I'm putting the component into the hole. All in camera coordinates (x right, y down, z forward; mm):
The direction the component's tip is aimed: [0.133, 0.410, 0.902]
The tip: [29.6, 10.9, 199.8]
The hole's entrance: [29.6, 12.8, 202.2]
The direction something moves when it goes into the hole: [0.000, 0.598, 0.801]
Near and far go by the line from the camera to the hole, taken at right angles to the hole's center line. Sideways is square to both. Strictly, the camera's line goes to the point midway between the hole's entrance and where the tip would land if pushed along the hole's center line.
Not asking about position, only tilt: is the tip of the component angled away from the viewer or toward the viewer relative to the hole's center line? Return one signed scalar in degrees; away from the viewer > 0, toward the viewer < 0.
14

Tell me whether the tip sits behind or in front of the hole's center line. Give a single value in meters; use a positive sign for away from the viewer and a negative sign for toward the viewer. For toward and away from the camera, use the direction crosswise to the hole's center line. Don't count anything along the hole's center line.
0.0001

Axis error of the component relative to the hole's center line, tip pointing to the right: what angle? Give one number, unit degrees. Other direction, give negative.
4
